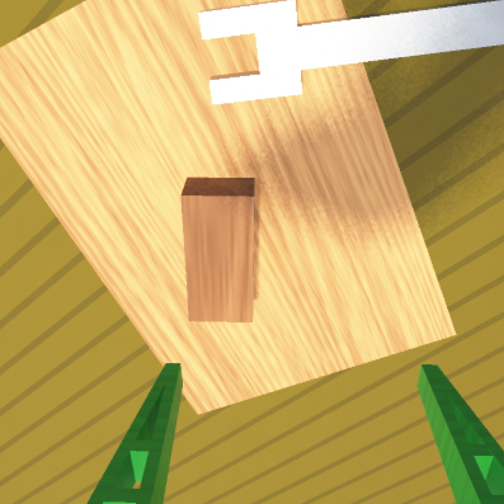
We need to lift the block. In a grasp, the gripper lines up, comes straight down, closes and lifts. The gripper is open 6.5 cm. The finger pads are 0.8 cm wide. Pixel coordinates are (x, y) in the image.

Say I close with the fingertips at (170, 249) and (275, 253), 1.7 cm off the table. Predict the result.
It's held firmly, and lifts cleanly.
